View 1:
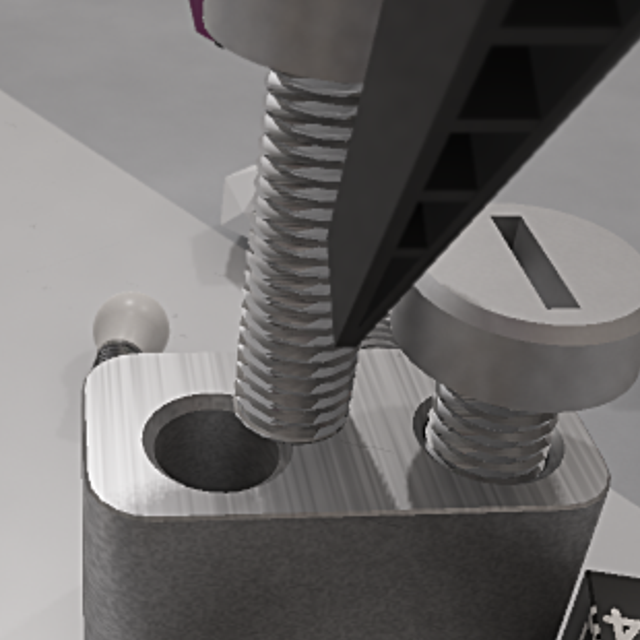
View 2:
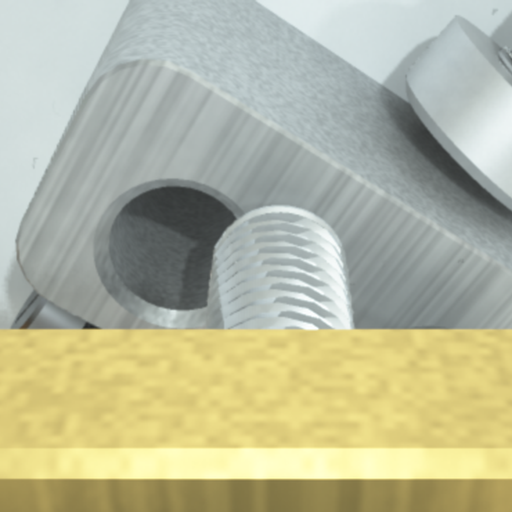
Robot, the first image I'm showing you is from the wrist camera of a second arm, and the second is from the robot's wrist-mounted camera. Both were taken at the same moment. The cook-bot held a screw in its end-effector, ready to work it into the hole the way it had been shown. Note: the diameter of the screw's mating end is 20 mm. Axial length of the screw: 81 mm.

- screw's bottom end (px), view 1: (290, 408)
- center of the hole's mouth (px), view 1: (217, 440)
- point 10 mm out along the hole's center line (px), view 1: (221, 392)
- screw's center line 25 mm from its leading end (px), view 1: (307, 285)
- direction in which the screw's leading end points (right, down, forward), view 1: [-0.04, 0.81, 0.59]
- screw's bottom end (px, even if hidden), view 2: (279, 263)
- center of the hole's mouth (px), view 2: (177, 257)
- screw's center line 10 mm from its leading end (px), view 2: (279, 299)
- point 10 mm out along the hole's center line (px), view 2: (171, 292)
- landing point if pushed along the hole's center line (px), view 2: (279, 262)
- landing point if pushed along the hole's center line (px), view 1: (289, 409)
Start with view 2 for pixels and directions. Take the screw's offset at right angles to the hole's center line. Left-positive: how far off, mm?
-15.0 mm
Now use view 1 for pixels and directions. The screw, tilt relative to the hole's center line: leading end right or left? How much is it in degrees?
1° left
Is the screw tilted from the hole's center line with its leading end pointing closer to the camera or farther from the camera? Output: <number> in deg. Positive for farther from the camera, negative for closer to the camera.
0
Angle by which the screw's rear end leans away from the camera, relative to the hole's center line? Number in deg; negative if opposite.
0
